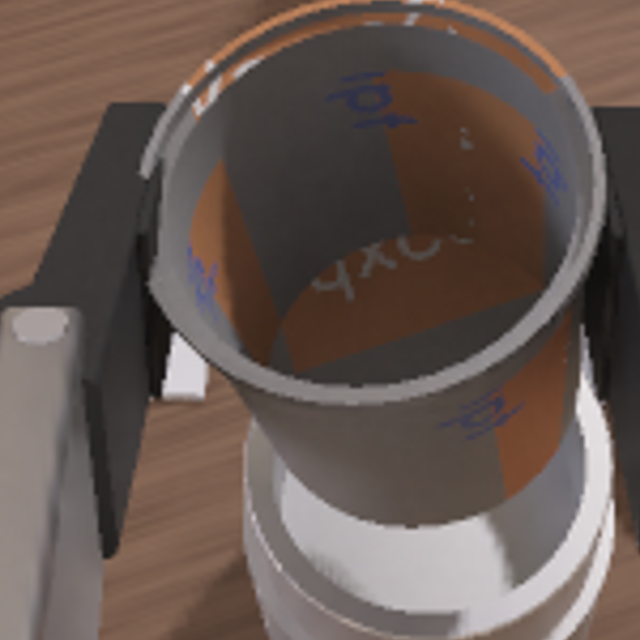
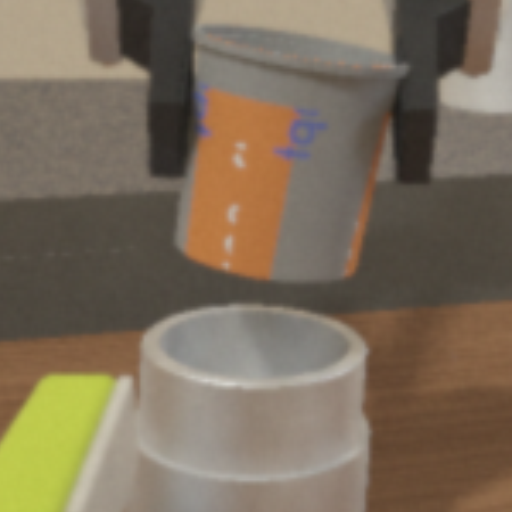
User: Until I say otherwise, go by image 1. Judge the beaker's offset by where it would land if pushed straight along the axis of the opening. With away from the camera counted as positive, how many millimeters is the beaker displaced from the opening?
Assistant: 2.5 mm
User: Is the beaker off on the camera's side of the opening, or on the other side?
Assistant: the other side
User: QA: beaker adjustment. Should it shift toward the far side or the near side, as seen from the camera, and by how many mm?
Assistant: Near side, 2.5 mm
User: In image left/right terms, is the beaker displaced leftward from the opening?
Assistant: Yes
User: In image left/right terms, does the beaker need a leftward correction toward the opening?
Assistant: No
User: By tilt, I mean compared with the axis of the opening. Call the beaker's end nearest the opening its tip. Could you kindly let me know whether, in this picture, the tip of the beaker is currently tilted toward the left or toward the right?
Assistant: The tip is tilted toward the right.
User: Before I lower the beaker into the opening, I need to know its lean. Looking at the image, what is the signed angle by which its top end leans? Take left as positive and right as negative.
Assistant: 6°
